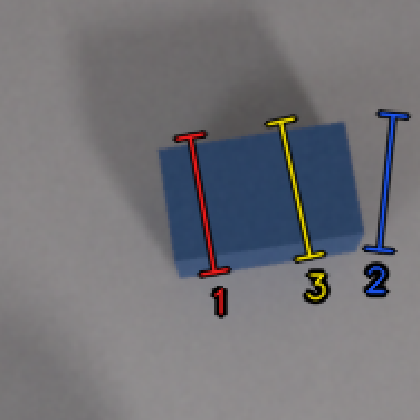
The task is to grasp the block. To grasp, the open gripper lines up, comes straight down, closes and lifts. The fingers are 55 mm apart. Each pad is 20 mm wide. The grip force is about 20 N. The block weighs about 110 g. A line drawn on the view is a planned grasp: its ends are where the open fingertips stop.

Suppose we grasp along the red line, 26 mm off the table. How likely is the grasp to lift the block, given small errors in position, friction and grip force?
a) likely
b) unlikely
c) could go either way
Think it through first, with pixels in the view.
Open fingertips: (190, 136) and (214, 272)
Way in: clear.
The fingers overlap it by 11 mm from their tips.
Width at the pads: 44 mm
Once gripped, the pads press on it head-on.
Weight: about 110 g
Center of mass: (260, 202), 23 mm horizontally from the middle of where it's gripped
The pads can hold that.
Answer: a
